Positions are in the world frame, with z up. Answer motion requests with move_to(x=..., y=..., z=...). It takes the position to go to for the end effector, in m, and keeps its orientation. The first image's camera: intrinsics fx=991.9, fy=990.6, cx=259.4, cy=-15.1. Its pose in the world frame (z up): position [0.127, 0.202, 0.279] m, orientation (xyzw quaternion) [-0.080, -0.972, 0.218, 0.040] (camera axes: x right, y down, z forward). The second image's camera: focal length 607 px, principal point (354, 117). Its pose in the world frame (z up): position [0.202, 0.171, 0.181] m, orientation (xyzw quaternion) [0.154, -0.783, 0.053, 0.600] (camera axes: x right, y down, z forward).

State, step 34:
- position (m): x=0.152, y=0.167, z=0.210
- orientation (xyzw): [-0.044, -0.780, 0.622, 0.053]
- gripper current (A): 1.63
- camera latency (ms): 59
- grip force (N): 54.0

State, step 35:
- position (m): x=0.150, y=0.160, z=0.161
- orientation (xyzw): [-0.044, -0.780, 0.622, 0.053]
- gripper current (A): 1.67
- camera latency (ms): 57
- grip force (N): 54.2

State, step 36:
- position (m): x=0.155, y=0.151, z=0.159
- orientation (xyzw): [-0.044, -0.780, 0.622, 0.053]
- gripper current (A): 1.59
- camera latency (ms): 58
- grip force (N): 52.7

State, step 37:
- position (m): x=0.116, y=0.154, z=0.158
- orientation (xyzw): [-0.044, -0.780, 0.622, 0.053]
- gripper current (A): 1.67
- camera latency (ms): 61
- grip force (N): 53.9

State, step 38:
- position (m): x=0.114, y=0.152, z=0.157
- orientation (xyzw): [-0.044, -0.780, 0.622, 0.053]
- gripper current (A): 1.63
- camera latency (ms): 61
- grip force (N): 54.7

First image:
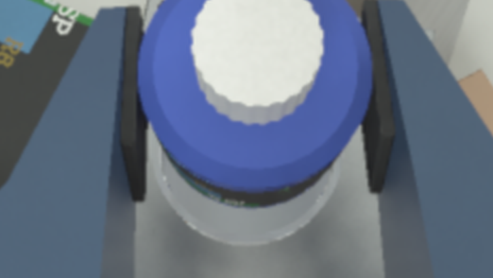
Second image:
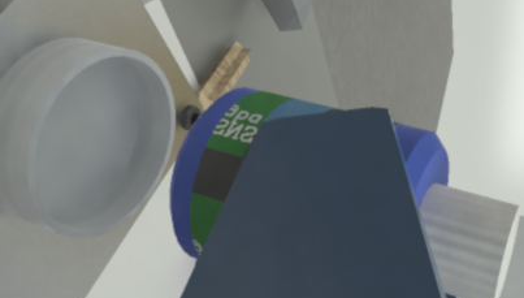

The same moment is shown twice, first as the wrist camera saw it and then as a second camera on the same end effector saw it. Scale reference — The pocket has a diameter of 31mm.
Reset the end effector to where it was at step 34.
move_to(x=0.152, y=0.167, z=0.210)

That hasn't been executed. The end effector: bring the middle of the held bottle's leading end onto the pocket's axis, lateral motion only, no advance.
move_to(x=0.115, y=0.153, z=0.157)

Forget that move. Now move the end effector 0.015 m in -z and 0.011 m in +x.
move_to(x=0.125, y=0.152, z=0.142)
